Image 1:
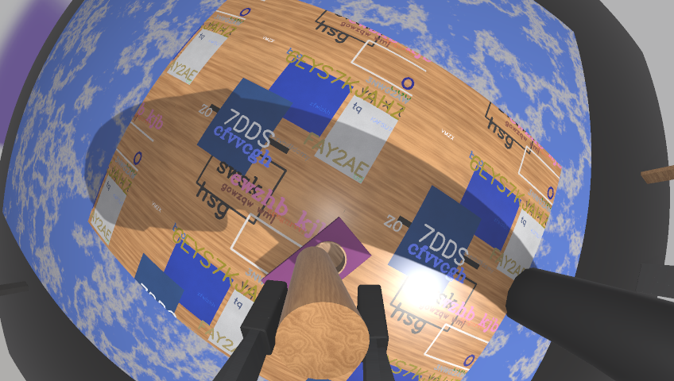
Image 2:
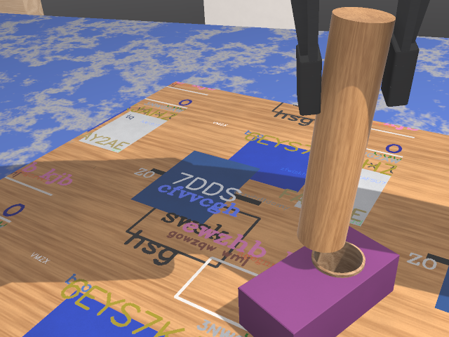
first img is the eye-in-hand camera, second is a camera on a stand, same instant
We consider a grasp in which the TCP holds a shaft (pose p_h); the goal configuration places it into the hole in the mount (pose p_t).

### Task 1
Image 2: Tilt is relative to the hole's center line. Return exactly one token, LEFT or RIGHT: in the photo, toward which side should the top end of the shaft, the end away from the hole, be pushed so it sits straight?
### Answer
LEFT
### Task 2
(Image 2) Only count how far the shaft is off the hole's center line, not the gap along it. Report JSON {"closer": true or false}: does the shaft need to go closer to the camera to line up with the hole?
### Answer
{"closer": false}
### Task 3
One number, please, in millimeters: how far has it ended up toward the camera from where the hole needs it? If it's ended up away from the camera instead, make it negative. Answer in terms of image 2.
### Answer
+2.9 mm
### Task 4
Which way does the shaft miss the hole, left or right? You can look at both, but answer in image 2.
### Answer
left
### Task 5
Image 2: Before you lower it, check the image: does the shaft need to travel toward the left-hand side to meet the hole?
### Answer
No
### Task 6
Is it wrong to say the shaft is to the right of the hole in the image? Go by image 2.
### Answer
Yes
